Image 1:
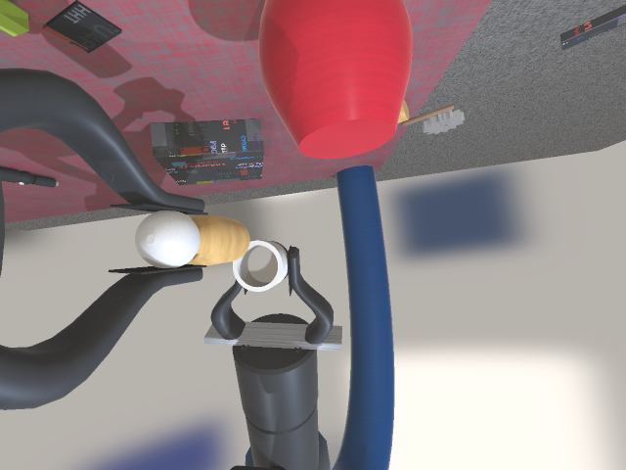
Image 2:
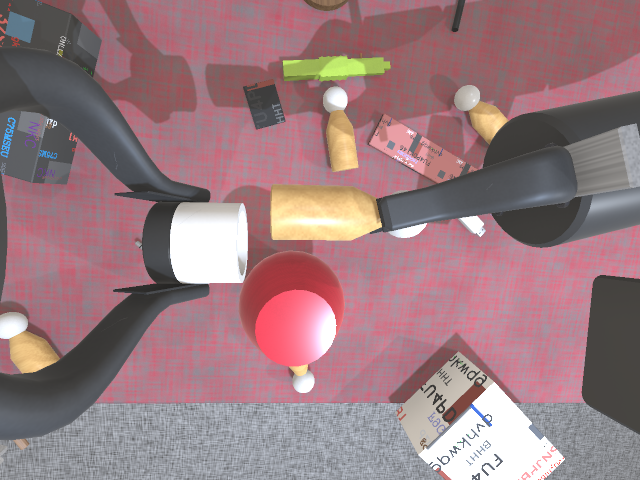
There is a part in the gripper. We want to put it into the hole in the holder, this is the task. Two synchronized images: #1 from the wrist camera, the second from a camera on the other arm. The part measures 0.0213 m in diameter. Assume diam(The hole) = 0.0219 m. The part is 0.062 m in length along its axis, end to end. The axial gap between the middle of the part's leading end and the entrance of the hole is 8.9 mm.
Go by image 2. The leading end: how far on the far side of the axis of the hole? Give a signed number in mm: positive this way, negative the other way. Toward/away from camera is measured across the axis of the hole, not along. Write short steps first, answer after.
Image 2: leading end at (271, 212), hole at (242, 243)
Image 1: leading end at (229, 240), hole at (257, 266)
Let g be the gap along the axis, d the offset away from image 2's camera, and s the offset downward in image 2
s ≈ -11.2 mm
In image 2 it looks 10.7 mm out along the axis: 0.99 g + 0.14 d + 0.01 s = 10.7
In image 1 it looks -16.1 mm across the axis (down is positive): -0.97 d + 0.23 s = -16.1
Solving: g = 8.9 mm, d = 13.9 mm
=> 13.9
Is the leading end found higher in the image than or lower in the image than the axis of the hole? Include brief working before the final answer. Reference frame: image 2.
Leading end at (271, 212), hole at (242, 243)
Gap along the axis ≈ 8.9 mm
Pushed straight in, it lands at (248, 211)
Its miss has a component of 31.2 px up in the image
Scale that way ≈ 2.78 px/mm
Offset = 31.2 / 2.78 = 11.2 mm
=> Higher
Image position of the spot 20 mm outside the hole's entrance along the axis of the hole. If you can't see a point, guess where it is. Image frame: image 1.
(244, 269)
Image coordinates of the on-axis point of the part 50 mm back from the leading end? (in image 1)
(173, 239)
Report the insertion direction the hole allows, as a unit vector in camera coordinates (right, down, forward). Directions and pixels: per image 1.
[0.10, 0.02, 0.99]
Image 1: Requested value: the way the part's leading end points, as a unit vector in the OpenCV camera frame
[0.10, 0.02, 0.99]
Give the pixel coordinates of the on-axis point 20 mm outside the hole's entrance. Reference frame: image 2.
(302, 243)
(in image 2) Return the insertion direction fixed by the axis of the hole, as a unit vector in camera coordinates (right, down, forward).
[-0.99, -0.01, -0.10]
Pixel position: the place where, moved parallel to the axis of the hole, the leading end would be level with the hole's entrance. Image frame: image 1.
(235, 240)
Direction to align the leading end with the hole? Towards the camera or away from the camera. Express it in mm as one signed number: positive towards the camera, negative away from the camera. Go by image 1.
10.1
